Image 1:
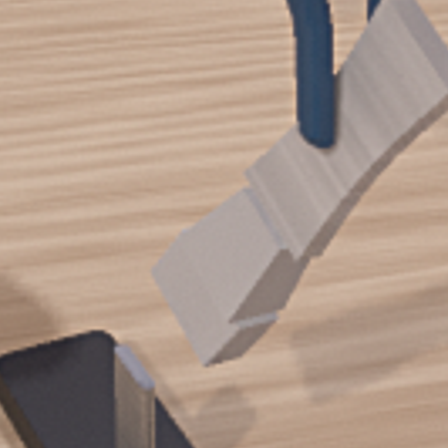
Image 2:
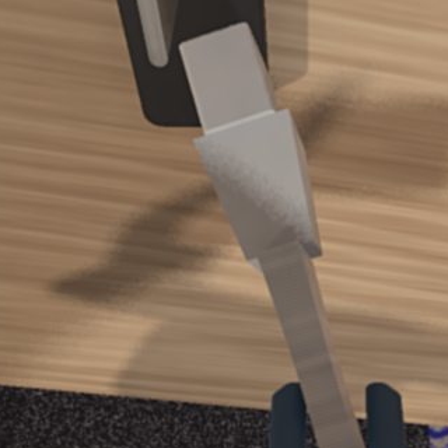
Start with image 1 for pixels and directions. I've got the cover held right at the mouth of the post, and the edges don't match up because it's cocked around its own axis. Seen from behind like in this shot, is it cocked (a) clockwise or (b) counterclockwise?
b
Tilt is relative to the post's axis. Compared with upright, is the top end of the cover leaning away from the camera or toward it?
toward
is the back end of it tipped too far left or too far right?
right
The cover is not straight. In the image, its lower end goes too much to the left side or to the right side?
left
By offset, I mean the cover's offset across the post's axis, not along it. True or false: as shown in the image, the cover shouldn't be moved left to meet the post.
False
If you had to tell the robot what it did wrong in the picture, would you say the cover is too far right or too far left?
I'd say it's too far right.
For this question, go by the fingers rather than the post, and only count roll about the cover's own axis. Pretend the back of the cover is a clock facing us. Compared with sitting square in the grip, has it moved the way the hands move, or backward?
It has moved backward, 6°.
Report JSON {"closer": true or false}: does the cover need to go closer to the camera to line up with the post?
{"closer": true}
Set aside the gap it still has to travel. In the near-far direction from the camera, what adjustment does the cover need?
Move it nearer the camera.
